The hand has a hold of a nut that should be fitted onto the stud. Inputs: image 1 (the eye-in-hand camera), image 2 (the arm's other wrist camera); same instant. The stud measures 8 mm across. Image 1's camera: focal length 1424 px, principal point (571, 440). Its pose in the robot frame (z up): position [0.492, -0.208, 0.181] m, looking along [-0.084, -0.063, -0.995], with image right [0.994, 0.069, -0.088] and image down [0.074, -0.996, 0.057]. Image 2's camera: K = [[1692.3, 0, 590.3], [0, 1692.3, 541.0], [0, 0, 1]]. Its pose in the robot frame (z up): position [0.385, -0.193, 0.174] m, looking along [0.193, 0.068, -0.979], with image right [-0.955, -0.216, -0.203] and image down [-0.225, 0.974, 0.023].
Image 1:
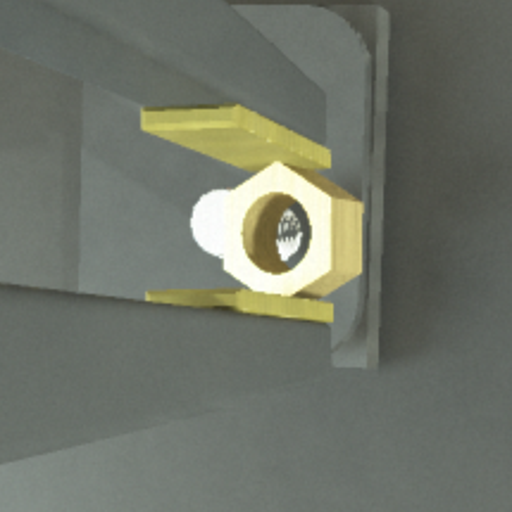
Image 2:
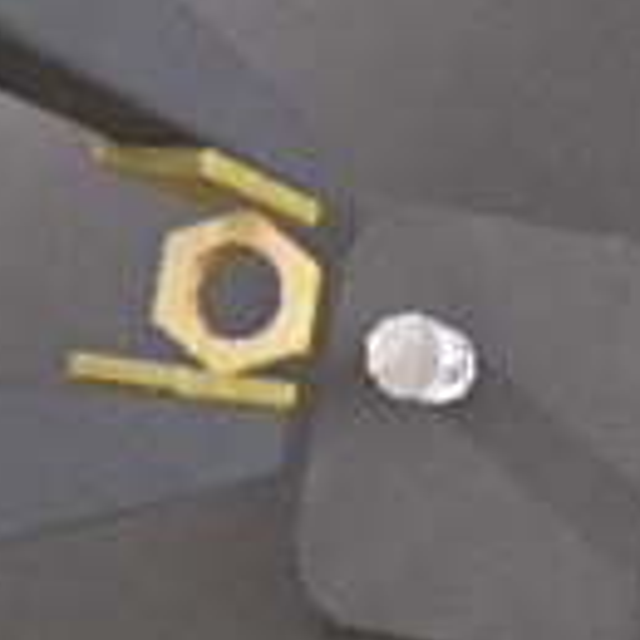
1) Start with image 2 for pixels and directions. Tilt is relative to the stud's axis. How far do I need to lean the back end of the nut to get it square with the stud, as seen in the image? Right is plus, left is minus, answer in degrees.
-10°
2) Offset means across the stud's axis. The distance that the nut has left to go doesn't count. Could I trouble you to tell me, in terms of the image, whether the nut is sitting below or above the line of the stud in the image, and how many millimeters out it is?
Above, 4.7 mm
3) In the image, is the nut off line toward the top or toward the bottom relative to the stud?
Toward the top
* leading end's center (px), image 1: (311, 237)
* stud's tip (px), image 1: (221, 222)
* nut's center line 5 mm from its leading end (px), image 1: (285, 234)
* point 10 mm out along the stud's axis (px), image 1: (180, 213)
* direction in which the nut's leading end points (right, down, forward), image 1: [0.36, -0.07, 0.93]
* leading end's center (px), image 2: (244, 299)
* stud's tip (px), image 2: (407, 355)
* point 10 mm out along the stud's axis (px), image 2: (384, 348)
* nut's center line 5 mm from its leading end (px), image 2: (237, 293)
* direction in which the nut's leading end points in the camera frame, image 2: [-0.08, -0.05, 1.00]
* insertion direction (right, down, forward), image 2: [0.10, -0.05, 0.99]
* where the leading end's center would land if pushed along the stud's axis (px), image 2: (268, 306)
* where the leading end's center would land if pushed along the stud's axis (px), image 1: (337, 243)
